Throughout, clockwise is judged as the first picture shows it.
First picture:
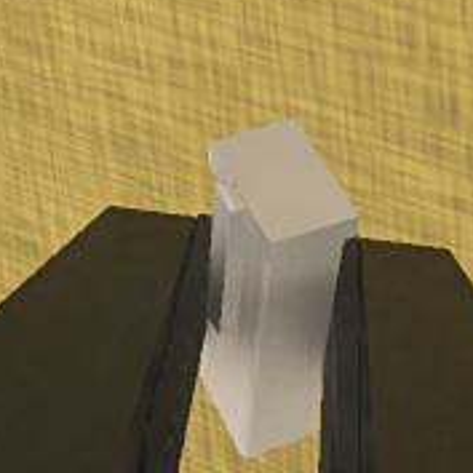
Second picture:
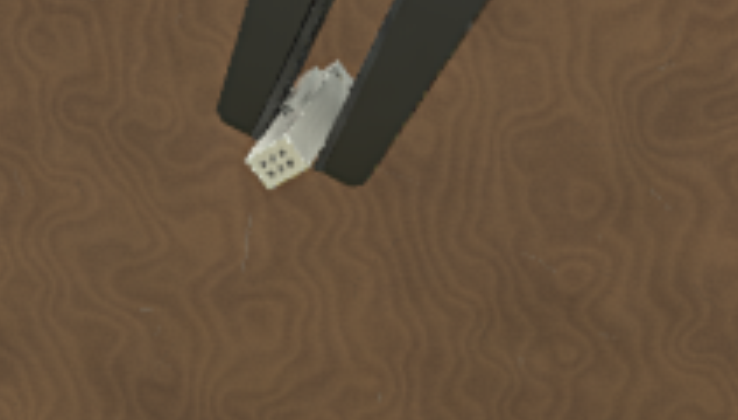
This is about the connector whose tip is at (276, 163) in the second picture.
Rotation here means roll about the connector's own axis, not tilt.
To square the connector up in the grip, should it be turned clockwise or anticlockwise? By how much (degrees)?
Clockwise, 30.8°
